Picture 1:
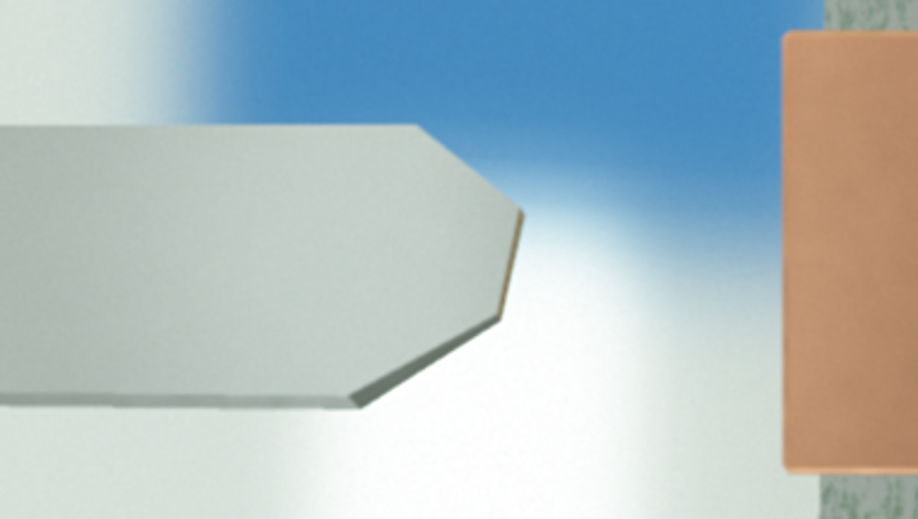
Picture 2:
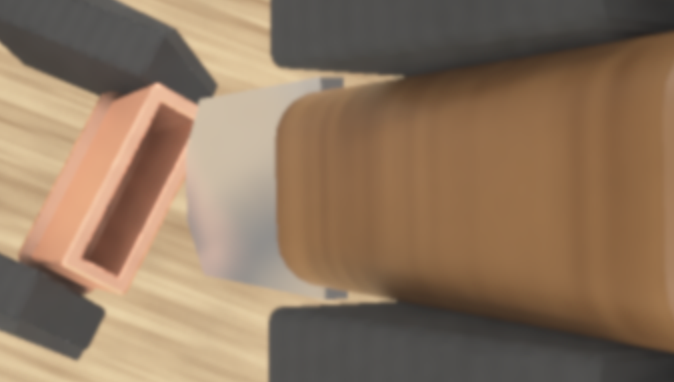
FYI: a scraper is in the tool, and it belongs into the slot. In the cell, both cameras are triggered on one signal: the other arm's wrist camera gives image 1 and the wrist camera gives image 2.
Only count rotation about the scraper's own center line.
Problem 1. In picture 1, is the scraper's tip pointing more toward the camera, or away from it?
toward
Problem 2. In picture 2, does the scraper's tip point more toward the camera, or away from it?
away
